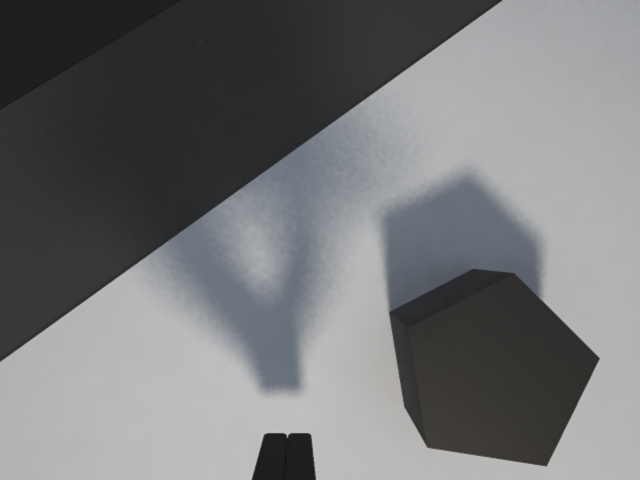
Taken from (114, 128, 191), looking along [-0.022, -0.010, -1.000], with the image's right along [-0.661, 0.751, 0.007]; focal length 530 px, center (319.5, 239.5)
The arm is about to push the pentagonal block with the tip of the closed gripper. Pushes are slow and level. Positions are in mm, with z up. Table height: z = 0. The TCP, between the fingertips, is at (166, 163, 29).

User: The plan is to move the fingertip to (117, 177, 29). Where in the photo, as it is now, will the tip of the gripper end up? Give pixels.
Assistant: (429, 366)

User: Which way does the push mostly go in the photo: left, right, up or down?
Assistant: right

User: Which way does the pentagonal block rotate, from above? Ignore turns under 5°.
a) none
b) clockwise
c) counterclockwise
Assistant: b
